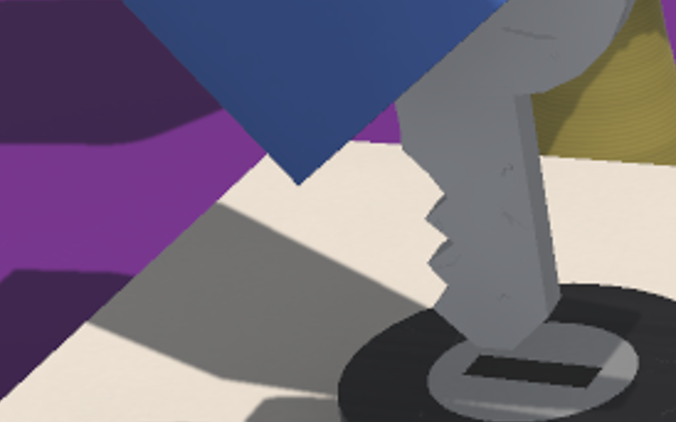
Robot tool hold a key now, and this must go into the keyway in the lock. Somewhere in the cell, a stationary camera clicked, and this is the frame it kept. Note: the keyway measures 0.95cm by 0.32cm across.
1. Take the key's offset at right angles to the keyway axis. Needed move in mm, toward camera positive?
1 mm

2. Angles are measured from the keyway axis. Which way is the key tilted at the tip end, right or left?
Right

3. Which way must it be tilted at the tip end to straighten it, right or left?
left

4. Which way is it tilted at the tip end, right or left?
right

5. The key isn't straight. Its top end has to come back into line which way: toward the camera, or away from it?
away

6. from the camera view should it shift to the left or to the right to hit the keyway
to the right

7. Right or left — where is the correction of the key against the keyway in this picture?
Right
